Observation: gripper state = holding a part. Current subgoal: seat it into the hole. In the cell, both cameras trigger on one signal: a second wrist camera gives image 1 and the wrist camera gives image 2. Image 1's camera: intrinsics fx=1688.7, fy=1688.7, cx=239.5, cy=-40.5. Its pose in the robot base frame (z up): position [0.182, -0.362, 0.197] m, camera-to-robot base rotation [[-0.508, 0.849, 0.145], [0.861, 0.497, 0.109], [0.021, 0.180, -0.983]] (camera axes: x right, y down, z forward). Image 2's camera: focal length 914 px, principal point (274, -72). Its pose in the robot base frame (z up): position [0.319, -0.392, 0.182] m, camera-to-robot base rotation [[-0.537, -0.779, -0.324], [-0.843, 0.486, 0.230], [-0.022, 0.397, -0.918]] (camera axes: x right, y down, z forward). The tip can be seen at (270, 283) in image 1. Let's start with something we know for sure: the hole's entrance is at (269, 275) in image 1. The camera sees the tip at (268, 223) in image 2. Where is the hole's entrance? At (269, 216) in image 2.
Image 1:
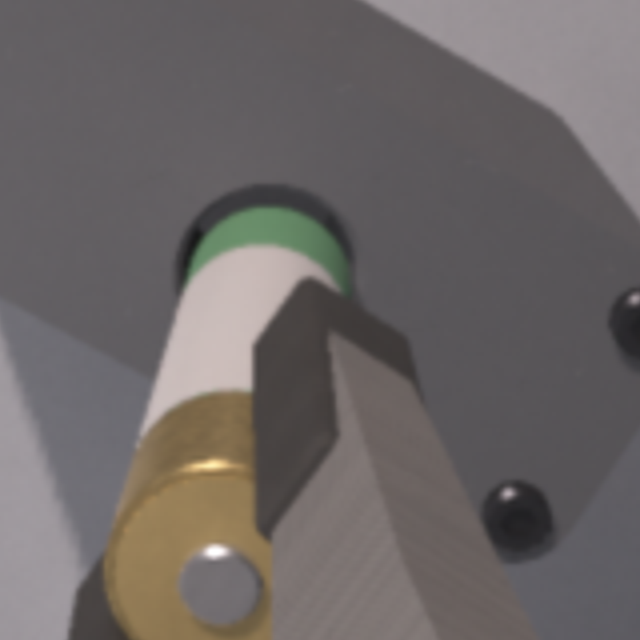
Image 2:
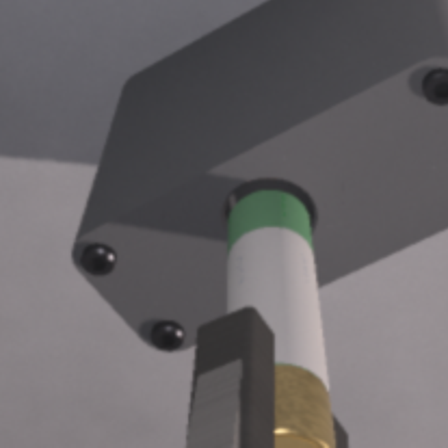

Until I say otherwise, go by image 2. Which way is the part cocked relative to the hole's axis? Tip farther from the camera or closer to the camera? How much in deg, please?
Farther, 5°
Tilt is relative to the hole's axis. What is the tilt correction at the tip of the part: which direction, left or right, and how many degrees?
Right, 3°
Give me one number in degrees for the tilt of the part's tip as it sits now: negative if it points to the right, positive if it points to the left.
+3°
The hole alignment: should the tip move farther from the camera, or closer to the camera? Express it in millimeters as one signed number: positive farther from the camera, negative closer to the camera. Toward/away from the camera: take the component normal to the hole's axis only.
0.0
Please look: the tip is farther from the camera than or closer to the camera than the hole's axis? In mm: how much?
0.0 mm
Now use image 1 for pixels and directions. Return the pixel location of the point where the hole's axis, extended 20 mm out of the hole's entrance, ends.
(279, 368)
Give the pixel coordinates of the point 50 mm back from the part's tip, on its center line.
(221, 578)
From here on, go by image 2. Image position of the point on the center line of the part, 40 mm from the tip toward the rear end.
(278, 410)
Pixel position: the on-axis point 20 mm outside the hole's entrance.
(265, 303)
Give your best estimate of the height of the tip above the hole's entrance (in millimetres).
1.8 mm
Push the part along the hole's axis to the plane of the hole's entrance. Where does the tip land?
(268, 216)
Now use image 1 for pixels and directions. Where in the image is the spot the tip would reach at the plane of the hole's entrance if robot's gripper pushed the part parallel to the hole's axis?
(269, 276)
